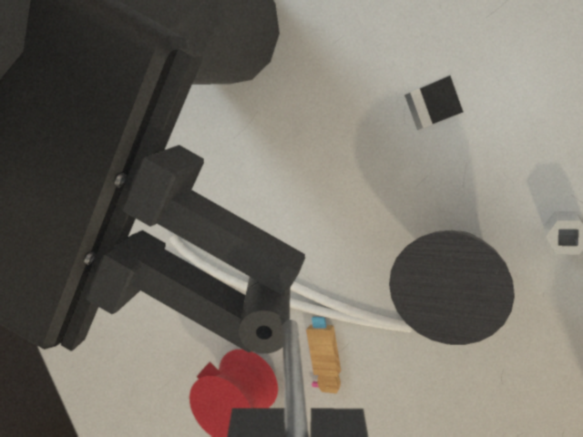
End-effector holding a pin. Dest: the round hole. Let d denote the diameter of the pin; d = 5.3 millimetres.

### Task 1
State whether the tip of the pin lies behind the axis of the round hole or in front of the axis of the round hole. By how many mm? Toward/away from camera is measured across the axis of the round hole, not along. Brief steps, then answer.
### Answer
Tip at (290, 326), round hole at (264, 332)
Gap along the axis ≈ 0.5 mm
Pushed straight in, it lands at (290, 325)
Its miss has a component of 8.6 px toward the viewer
Scale that way ≈ 2.59 px/mm
Offset = 8.6 / 2.59 = 3.3 mm
Answer: in front, 3.3 mm
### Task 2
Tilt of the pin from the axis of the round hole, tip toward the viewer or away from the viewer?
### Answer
away
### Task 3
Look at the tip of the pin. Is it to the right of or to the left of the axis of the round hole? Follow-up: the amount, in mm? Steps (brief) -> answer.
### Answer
Tip at (290, 326), round hole at (264, 332)
Gap along the axis ≈ 0.5 mm
Pushed straight in, it lands at (290, 325)
Its miss has a component of 25.8 px to the right
Scale that way ≈ 3.06 px/mm
Offset = 25.8 / 3.06 = 8.4 mm
Answer: right, 8.4 mm
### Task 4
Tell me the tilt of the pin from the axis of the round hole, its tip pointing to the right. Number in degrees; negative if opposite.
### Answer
-1
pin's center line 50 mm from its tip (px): (295, 422)
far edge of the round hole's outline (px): (263, 339)
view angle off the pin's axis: 25 degrees
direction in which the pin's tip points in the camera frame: [-0.03, -0.21, 0.98]
